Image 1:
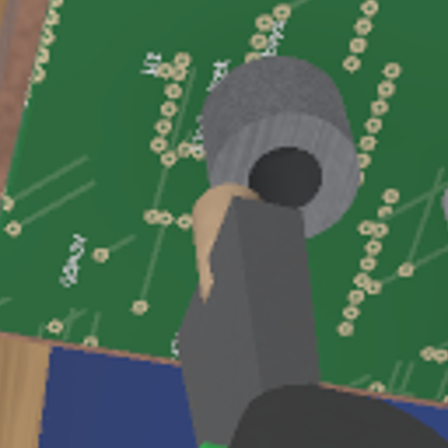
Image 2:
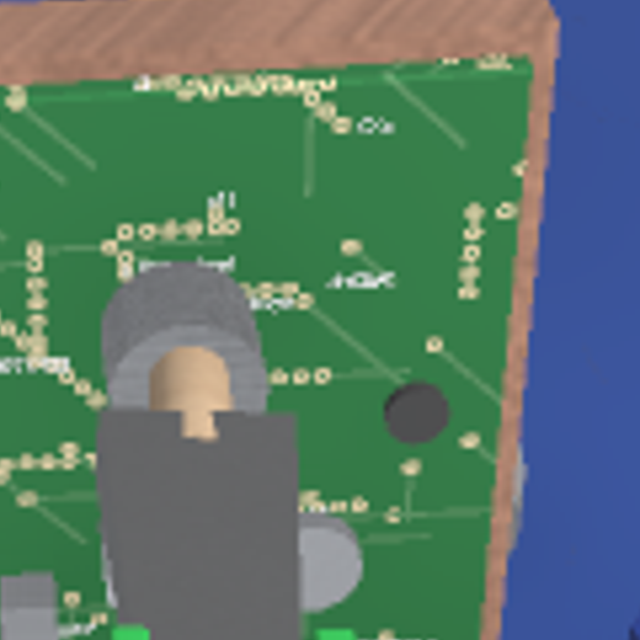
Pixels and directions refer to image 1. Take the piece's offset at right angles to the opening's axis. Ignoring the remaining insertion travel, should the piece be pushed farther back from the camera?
Yes.
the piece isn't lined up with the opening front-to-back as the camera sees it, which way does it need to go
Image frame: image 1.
back, away from the camera
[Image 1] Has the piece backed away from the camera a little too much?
No
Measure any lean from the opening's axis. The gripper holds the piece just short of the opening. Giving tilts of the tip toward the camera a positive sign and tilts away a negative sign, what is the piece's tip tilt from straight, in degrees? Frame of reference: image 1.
+2°
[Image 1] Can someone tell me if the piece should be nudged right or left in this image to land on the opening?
It should be nudged right.
